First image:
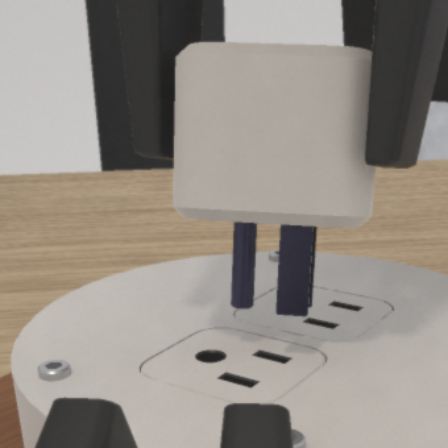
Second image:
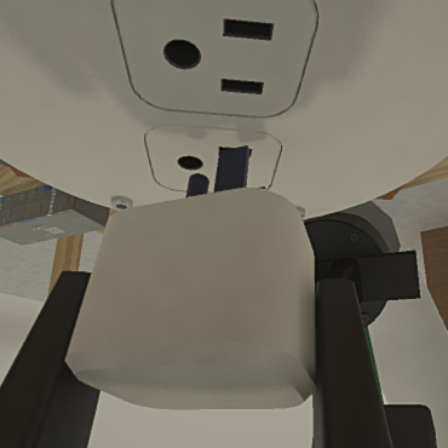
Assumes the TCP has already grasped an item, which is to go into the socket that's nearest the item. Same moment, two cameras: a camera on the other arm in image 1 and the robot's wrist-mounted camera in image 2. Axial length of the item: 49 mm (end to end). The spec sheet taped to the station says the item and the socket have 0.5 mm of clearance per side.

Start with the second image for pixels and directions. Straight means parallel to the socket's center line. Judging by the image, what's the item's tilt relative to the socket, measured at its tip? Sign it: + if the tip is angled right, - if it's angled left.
4°
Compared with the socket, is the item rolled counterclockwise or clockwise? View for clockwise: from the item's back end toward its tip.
counterclockwise
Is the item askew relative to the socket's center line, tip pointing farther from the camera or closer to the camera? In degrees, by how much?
12° farther
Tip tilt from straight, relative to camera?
12° away from the camera.
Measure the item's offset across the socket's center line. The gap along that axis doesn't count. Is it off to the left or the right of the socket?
right
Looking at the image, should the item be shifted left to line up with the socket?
Yes
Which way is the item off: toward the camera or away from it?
Toward the camera, 10 mm.
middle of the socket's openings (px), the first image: (234, 362)
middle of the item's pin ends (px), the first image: (269, 309)
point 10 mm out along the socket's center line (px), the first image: (233, 316)
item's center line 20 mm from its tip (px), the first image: (275, 210)
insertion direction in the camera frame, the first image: [0.00, 0.89, 0.46]
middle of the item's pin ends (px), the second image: (223, 174)
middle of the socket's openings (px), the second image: (213, 164)
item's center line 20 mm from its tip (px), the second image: (213, 247)
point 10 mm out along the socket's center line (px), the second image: (211, 199)
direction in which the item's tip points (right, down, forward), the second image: [0.06, -0.86, 0.51]
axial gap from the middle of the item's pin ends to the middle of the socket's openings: 9 mm
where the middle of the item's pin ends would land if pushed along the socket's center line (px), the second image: (224, 141)
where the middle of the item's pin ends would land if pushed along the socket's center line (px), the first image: (269, 347)
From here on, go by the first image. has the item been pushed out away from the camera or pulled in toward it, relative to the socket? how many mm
pushed out away from the camera, 7 mm
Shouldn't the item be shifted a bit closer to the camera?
Yes
